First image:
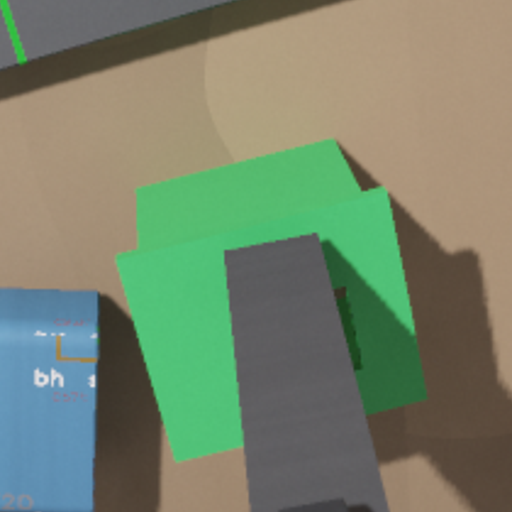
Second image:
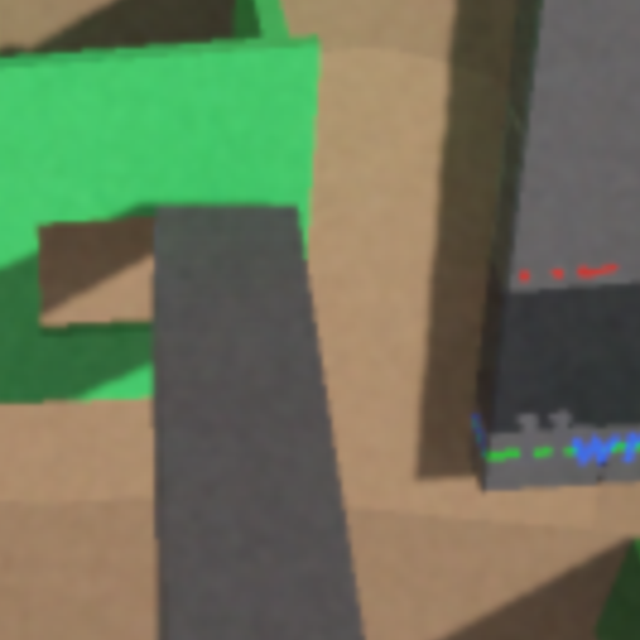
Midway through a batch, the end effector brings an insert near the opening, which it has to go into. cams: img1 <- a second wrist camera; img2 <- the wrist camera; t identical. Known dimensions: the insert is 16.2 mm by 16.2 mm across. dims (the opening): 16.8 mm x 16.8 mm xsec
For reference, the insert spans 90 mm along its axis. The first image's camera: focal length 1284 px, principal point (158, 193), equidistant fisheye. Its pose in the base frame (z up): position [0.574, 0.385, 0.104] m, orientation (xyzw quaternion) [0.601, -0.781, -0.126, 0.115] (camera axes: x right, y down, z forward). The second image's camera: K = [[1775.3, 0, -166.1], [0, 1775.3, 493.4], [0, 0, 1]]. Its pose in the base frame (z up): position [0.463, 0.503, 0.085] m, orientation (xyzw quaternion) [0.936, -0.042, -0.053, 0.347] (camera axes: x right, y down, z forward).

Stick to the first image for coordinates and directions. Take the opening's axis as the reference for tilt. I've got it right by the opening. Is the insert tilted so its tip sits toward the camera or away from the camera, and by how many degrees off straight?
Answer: Tip toward the camera, 3°
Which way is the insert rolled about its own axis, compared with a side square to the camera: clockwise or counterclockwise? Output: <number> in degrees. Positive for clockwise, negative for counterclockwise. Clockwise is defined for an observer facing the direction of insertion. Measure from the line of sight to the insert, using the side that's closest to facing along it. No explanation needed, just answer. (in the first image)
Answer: 0
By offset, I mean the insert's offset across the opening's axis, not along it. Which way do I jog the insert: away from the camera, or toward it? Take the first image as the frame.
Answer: away
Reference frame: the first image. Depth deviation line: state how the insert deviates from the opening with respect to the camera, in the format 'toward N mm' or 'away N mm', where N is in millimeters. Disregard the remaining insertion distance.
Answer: toward 13 mm
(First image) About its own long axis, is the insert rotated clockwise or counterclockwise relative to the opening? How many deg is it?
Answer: Clockwise, 3 degrees
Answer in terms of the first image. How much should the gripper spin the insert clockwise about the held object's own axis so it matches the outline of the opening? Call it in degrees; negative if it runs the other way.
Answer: -3
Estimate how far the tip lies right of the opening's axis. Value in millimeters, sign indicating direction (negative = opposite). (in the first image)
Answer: -2
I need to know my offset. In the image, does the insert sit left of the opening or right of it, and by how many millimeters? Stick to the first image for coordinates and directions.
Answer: Left of it, 2 mm
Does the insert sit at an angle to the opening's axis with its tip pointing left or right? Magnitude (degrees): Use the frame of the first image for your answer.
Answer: Right, 3 degrees
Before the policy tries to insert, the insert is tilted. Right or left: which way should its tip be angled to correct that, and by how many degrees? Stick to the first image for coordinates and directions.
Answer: Left, 3 degrees
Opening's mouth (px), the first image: (308, 339)
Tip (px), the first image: (278, 283)
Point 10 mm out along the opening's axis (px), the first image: (316, 365)
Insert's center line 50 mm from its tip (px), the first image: (308, 449)
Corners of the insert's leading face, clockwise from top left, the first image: (223, 250), (317, 232), (331, 315), (240, 332)
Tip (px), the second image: (222, 263)
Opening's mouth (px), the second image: (108, 277)
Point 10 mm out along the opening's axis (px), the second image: (112, 325)
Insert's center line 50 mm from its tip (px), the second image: (244, 531)
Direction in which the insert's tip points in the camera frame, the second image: [0.13, -0.62, 0.77]
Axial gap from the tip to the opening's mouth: 3 mm
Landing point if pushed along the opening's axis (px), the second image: (219, 250)
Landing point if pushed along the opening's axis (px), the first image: (276, 277)
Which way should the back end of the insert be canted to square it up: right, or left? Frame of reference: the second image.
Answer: It should be canted right.
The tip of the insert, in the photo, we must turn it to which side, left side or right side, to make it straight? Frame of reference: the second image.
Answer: left
